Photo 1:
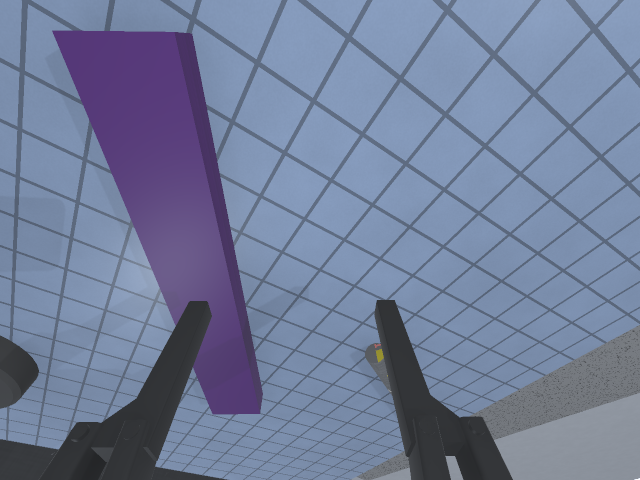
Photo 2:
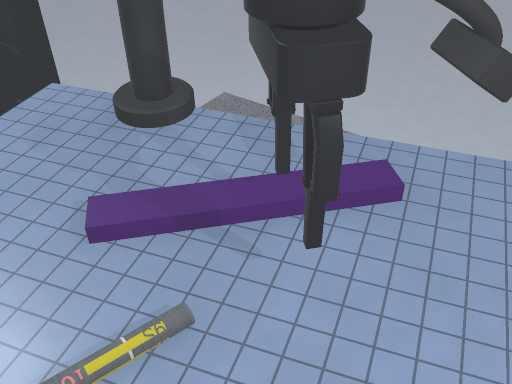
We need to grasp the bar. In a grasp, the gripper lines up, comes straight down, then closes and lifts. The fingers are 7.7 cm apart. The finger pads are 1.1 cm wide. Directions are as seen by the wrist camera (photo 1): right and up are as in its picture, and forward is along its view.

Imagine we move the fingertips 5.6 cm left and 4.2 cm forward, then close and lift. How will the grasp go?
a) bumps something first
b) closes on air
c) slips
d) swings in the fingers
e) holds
e

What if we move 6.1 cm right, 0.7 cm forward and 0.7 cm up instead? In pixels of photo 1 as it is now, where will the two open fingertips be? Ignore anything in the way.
(341, 290) and (496, 289)
